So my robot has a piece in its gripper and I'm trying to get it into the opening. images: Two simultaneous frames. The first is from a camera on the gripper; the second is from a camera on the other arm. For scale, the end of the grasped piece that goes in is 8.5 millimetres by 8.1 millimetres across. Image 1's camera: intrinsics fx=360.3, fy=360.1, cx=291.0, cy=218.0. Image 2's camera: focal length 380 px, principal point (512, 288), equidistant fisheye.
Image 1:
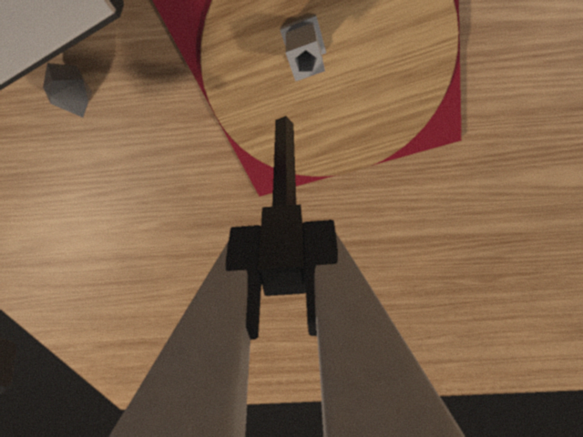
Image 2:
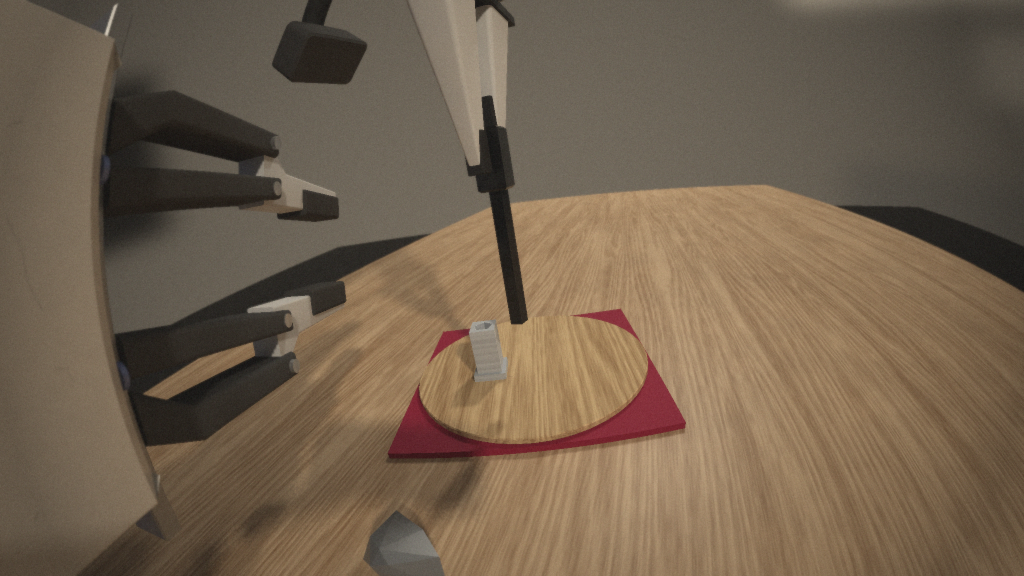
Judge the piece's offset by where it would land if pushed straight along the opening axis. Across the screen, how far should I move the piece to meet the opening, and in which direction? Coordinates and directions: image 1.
11 mm to the right
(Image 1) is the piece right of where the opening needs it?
no
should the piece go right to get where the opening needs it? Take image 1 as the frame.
yes
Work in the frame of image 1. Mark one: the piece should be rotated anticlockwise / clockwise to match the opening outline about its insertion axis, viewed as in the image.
anticlockwise
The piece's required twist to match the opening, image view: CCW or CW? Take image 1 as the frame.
CCW
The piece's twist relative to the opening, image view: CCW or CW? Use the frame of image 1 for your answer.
CW
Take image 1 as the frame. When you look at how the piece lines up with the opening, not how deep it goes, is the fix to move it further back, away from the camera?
No
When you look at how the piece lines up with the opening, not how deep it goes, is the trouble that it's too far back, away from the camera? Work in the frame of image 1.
Yes
